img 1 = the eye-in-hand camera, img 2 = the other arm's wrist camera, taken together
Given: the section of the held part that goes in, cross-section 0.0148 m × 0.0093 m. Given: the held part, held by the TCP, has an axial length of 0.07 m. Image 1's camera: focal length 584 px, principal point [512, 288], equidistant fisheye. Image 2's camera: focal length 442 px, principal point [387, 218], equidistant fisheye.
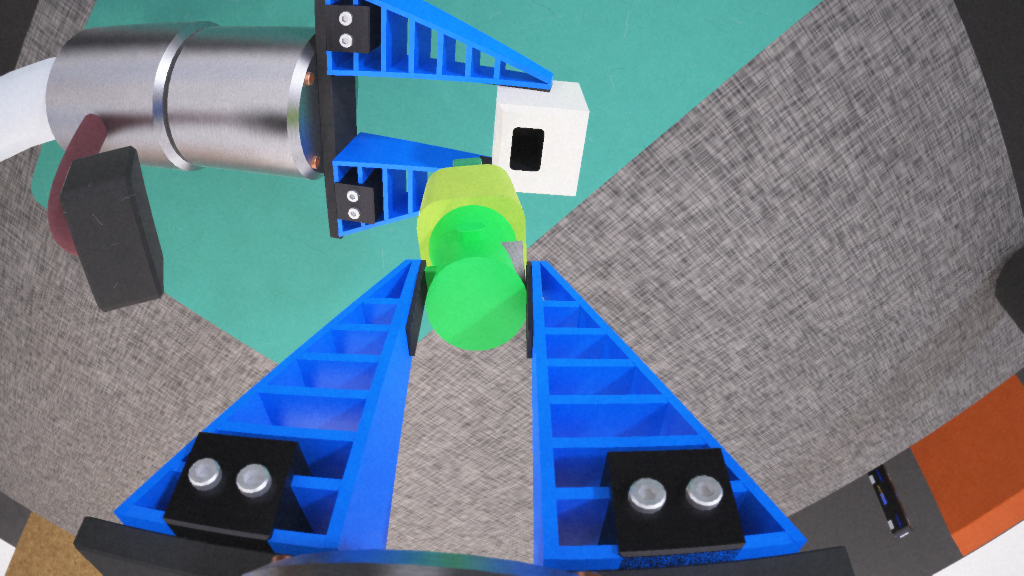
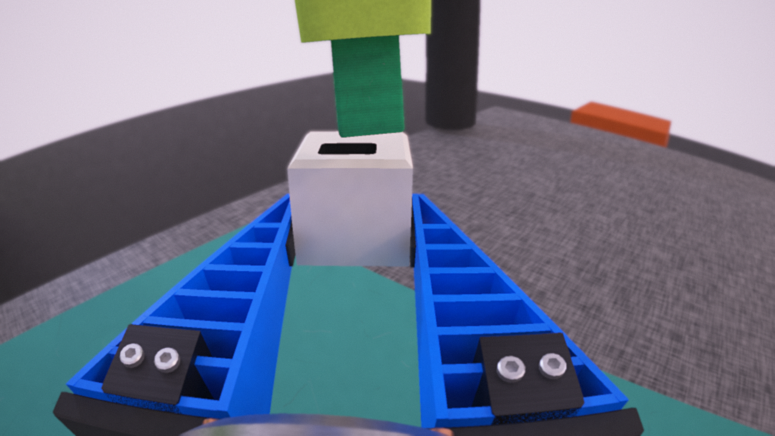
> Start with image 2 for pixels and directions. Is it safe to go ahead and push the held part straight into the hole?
No. Tilt the held part's back end 4° right and 4° to the near side, pivoting on its tip. Turn it 7° clockwise, as seen from its back end. Shift the held part 6 mm left and 19 mm to the far side. Then slide it straight in.

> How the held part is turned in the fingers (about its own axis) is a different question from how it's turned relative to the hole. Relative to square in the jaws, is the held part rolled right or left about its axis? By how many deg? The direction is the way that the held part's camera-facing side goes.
right, 3°
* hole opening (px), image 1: [526, 149]
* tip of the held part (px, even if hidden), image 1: [468, 178]
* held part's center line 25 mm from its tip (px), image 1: [470, 213]
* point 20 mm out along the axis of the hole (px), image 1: [529, 177]
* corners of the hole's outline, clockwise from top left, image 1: [513, 126], [545, 129], [539, 172], [508, 169]
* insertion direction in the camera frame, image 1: [-0.02, -0.62, 0.78]
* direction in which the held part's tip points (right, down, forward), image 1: [-0.09, -0.57, 0.82]
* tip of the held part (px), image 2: [370, 131]
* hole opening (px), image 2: [347, 148]
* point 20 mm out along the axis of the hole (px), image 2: [346, 77]
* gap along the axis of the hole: 10 mm
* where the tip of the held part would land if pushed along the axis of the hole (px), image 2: [370, 172]
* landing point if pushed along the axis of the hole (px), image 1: [469, 164]

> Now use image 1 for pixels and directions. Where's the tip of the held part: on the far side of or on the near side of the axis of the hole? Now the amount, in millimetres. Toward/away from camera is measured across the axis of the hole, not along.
far side, 6 mm

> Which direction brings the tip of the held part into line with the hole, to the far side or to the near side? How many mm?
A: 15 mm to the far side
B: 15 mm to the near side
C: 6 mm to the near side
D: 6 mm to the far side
C

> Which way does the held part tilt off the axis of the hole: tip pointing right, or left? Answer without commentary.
left

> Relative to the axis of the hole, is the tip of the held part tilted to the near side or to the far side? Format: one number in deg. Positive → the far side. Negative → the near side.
4
